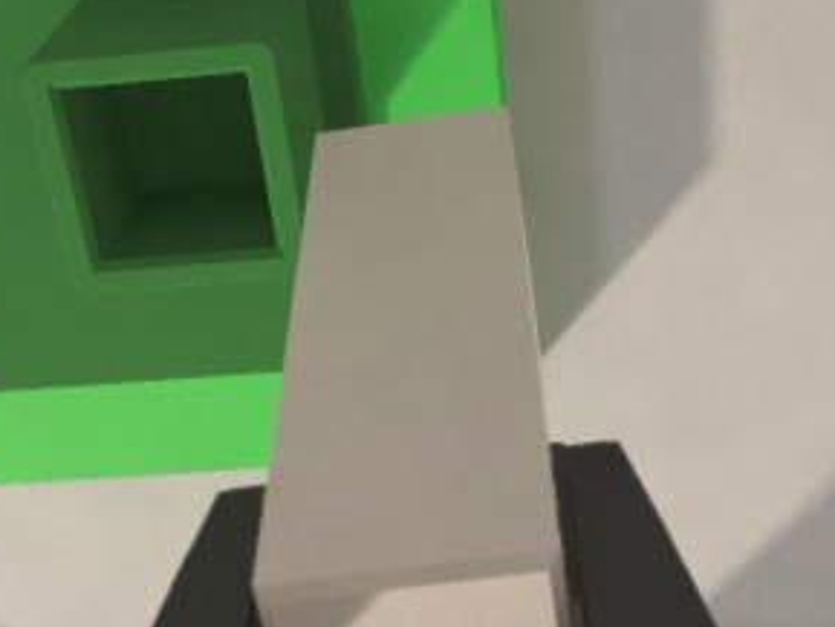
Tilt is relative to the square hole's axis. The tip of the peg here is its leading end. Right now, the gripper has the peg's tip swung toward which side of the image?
Left
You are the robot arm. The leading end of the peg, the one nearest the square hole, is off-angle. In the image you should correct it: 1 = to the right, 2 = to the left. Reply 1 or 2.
1
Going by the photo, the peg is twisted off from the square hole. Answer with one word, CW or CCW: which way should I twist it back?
CW
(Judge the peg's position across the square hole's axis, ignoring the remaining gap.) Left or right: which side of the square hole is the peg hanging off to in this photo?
right
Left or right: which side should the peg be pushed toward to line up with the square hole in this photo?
left
